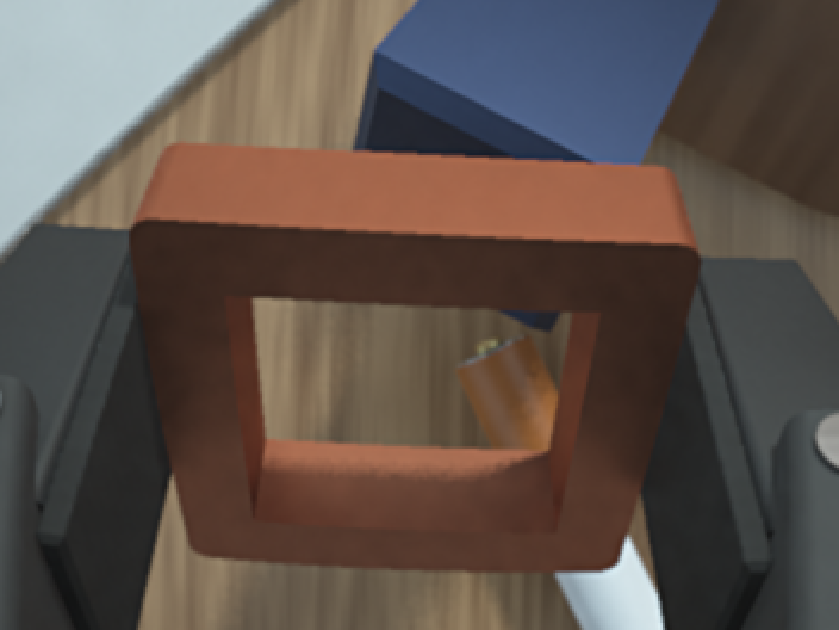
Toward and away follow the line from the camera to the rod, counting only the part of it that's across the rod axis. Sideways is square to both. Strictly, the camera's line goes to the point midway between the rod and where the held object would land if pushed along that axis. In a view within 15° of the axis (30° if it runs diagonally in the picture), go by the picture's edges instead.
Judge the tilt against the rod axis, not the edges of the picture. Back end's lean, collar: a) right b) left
a

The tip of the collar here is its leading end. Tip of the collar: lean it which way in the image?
Right

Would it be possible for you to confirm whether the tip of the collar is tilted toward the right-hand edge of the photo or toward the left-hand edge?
It is tilted toward the left-hand edge.

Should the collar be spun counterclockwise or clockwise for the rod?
Clockwise

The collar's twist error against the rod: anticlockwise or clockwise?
The twist error is anticlockwise.

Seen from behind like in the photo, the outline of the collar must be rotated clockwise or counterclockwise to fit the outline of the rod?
clockwise

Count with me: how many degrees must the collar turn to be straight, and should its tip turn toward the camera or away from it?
19.2 degrees, toward the camera.

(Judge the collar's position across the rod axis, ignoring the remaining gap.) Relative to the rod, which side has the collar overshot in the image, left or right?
Right

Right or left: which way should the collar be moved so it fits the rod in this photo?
left
